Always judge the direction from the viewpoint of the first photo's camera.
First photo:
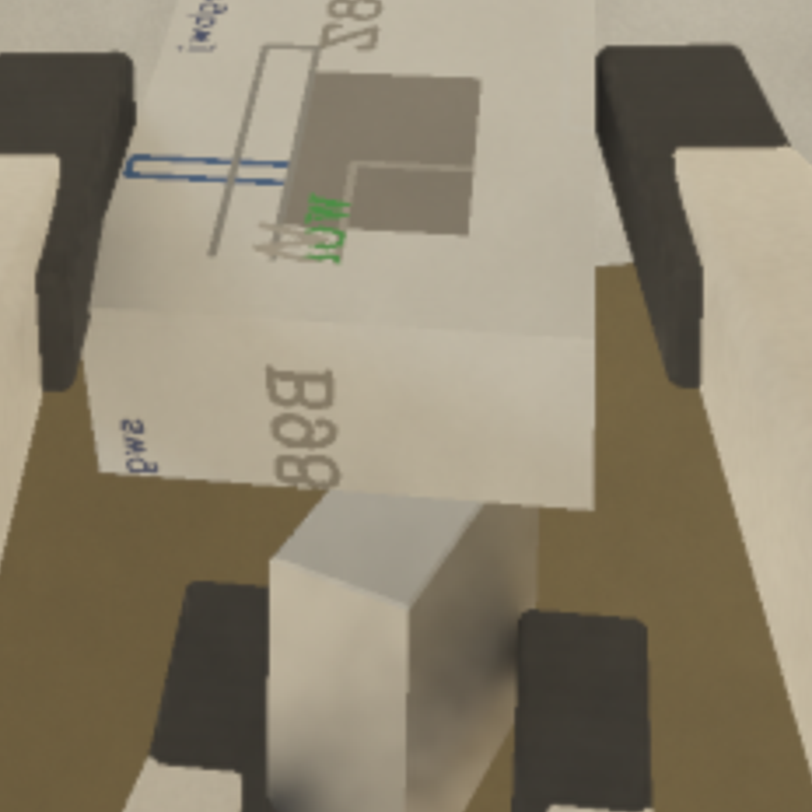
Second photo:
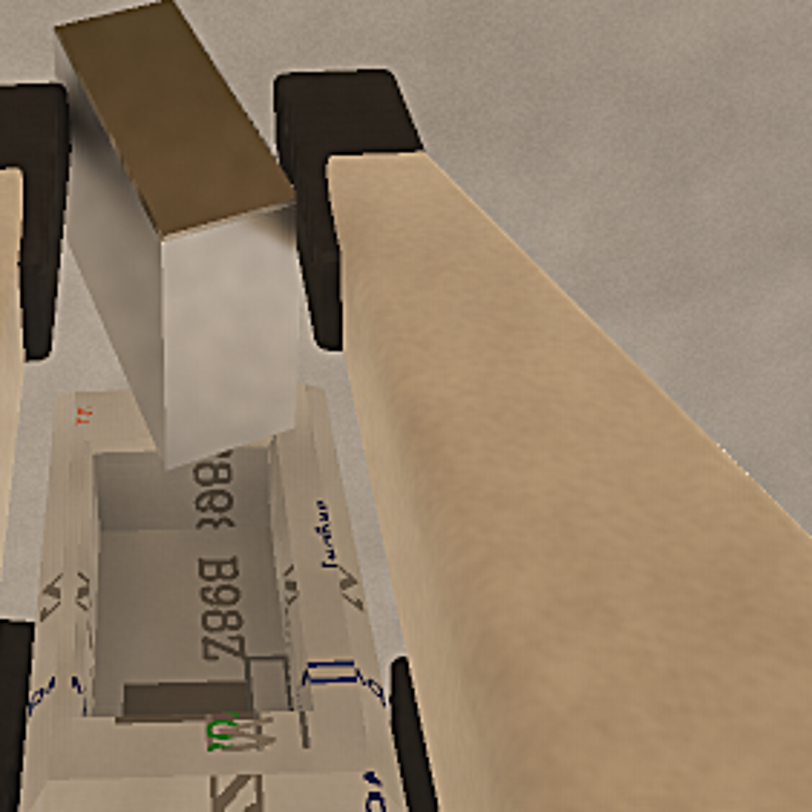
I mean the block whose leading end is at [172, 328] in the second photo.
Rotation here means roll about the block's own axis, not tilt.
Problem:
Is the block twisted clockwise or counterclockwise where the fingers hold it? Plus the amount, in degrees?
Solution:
clockwise, 19°
